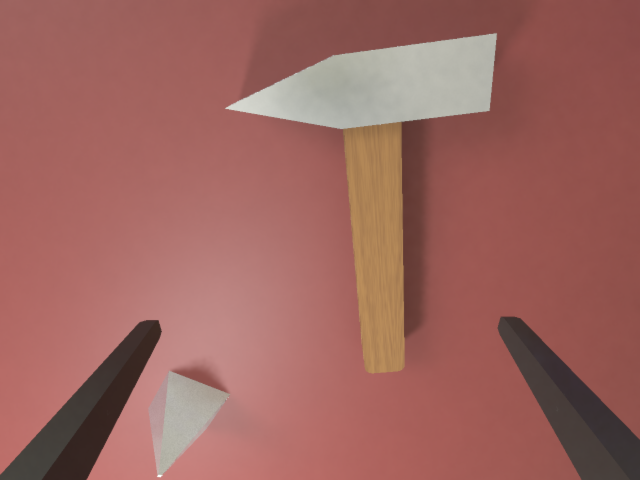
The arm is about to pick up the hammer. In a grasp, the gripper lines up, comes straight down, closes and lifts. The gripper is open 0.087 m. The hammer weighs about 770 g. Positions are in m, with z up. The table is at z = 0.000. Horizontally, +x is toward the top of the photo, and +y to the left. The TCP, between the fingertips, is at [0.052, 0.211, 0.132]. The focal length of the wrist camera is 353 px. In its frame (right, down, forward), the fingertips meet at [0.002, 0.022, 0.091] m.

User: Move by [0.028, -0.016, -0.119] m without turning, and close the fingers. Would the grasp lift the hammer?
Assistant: Yes.

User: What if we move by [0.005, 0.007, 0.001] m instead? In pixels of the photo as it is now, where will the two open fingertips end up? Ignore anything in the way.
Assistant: [126, 313] and [474, 309]

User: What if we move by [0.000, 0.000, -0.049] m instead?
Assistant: [212, 238] and [441, 235]

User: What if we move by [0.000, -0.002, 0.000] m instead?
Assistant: [167, 325] and [506, 322]

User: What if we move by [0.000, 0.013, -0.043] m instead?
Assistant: [173, 245] and [410, 242]

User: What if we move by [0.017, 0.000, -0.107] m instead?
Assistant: [240, 155] and [412, 152]

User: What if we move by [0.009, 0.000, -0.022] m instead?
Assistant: [184, 253] and [473, 249]

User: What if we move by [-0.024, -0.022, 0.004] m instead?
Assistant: [252, 401] and [565, 400]

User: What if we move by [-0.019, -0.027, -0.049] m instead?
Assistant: [285, 281] and [501, 279]
